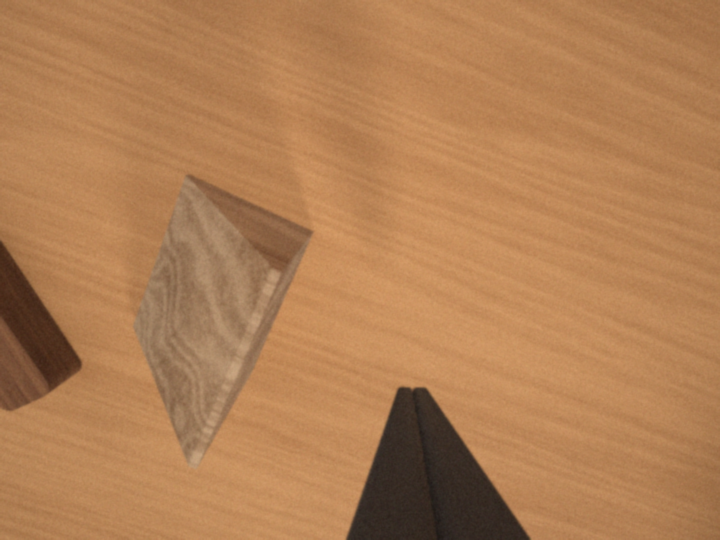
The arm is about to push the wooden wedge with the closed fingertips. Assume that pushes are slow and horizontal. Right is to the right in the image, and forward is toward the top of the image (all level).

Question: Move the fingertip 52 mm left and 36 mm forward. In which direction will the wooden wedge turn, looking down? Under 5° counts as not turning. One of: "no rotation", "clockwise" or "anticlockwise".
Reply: anticlockwise
